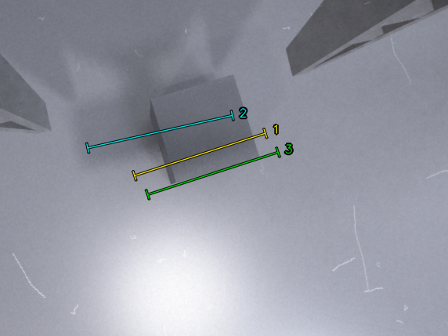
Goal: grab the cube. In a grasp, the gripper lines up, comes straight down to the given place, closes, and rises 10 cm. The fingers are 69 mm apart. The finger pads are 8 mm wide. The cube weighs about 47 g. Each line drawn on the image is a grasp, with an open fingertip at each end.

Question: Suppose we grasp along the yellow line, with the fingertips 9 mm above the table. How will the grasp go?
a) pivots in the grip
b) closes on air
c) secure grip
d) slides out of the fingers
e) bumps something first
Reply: c
